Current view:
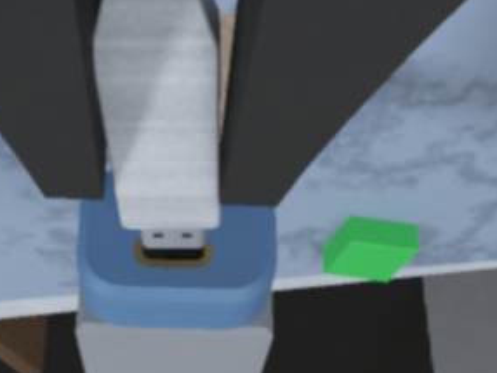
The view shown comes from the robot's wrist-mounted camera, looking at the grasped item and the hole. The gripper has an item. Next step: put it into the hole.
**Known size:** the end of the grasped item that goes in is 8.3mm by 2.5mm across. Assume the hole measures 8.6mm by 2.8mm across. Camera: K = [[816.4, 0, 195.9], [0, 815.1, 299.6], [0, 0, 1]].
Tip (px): [174, 241]
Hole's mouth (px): [173, 251]
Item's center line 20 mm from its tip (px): [165, 141]
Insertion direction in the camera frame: [-0.04, 0.42, 0.91]
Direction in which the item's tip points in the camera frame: [0.02, 0.48, 0.88]
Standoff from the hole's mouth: 3.9 mm
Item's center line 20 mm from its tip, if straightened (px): [177, 152]
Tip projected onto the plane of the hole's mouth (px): [173, 255]

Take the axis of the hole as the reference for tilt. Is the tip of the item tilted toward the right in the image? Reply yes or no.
yes

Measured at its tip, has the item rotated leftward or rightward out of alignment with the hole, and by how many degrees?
Rightward, 4°

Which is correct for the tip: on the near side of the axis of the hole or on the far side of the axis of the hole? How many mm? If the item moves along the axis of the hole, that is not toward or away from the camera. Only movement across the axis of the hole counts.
0.6 mm to the near side

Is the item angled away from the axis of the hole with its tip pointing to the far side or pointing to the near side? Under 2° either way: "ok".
Near side
